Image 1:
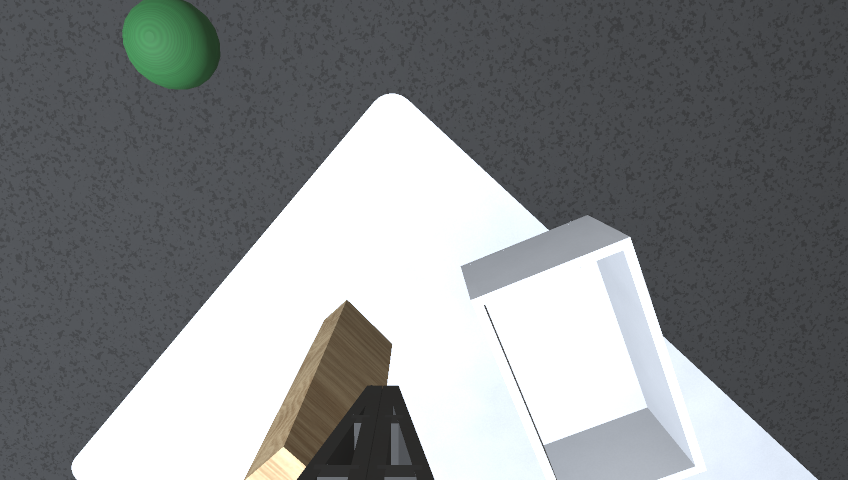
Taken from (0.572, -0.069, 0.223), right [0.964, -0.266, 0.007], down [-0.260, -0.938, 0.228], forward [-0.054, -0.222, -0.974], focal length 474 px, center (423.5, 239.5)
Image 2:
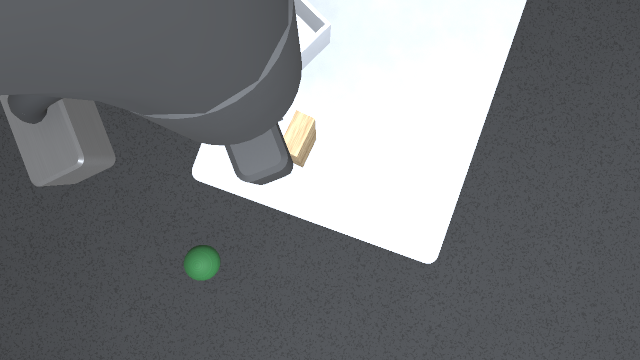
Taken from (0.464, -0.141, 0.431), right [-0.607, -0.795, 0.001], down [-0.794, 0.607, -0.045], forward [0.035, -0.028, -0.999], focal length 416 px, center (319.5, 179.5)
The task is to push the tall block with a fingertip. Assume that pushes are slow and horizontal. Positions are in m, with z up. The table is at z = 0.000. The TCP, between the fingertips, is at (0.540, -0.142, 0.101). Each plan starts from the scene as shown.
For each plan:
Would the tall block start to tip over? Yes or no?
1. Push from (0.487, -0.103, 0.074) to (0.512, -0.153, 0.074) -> Yes
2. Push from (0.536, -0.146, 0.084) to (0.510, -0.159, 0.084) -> Yes
